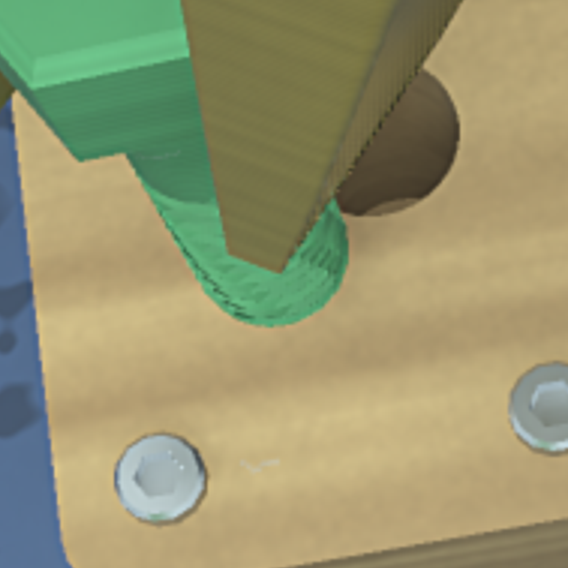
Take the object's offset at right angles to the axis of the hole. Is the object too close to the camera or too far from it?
Too close
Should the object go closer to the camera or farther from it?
Farther
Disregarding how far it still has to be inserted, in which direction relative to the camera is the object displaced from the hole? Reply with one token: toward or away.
toward
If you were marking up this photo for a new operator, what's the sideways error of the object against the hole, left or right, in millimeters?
Left, 6.7 mm
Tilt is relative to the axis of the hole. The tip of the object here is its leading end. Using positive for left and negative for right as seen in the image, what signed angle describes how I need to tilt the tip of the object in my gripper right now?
2°
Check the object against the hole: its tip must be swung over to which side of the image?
Left
